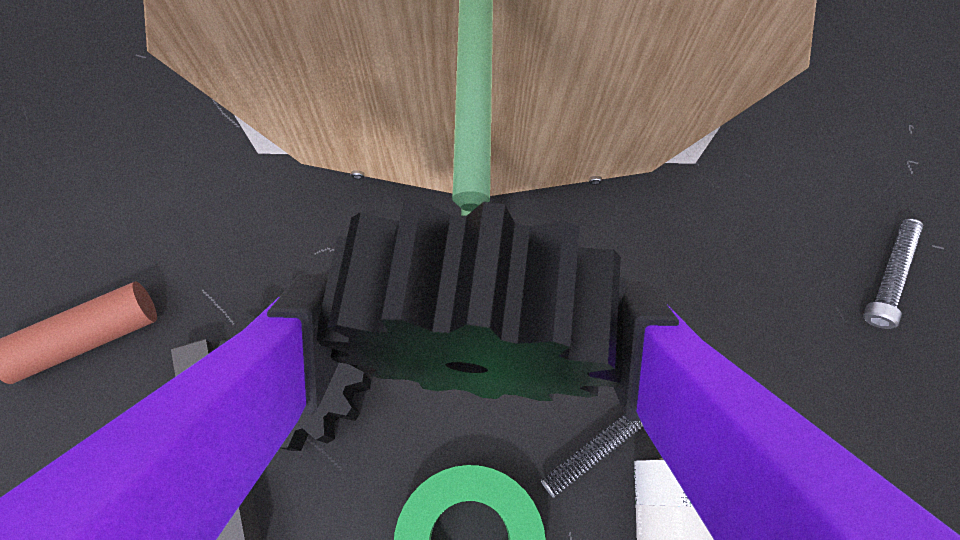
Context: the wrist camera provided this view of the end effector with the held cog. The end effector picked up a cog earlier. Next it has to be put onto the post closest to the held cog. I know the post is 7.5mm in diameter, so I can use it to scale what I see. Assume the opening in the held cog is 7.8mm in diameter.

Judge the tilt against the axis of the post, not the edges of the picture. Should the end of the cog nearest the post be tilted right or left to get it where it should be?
left
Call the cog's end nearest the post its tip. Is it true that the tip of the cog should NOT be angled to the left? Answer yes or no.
no
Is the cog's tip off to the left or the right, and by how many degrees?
The right, 6°
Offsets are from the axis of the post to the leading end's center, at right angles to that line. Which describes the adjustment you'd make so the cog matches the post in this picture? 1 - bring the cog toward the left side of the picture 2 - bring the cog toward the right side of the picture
1
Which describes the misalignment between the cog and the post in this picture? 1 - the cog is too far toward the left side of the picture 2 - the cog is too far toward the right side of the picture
2
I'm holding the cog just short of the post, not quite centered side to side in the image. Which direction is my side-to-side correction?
Leftward.
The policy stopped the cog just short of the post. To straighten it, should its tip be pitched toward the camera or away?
Its tip should be pitched toward the camera.
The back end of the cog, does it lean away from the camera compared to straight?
No
